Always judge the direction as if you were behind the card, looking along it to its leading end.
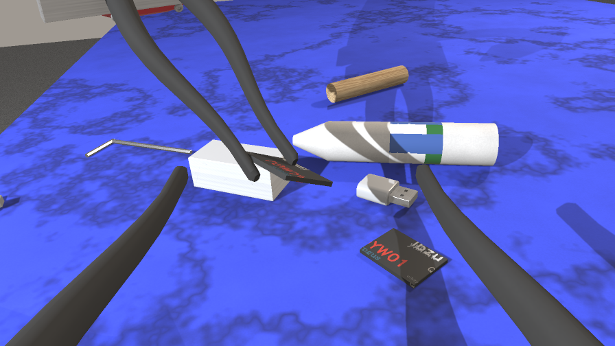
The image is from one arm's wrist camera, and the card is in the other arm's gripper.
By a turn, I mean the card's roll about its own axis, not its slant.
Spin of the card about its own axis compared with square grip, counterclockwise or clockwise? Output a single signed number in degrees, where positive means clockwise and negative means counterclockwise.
-28
